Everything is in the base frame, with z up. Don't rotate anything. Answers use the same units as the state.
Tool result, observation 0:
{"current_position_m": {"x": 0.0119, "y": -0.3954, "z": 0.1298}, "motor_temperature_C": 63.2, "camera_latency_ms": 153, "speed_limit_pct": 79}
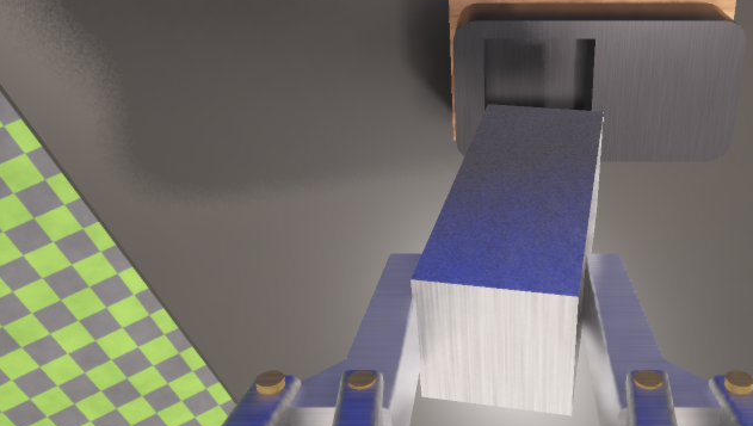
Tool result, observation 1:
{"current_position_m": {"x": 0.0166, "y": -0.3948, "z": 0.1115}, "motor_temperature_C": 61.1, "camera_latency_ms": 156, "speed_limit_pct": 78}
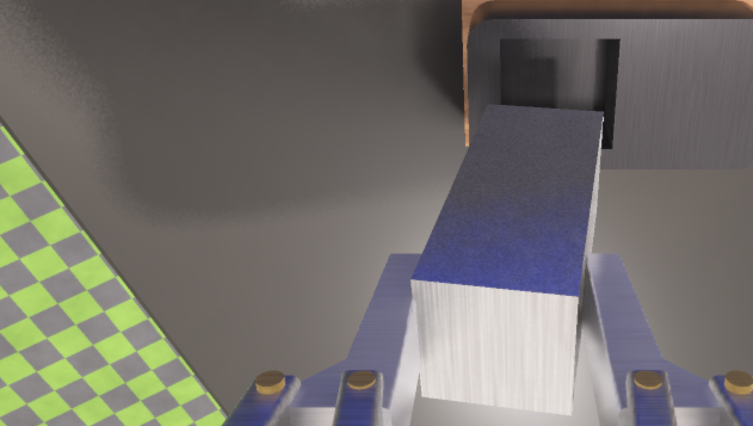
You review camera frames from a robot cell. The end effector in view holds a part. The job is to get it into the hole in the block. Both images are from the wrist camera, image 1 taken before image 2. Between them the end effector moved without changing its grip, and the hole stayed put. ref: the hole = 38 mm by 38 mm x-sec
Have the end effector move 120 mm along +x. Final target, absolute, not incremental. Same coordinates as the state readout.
{"x": 0.1366, "y": -0.3948, "z": 0.1115}
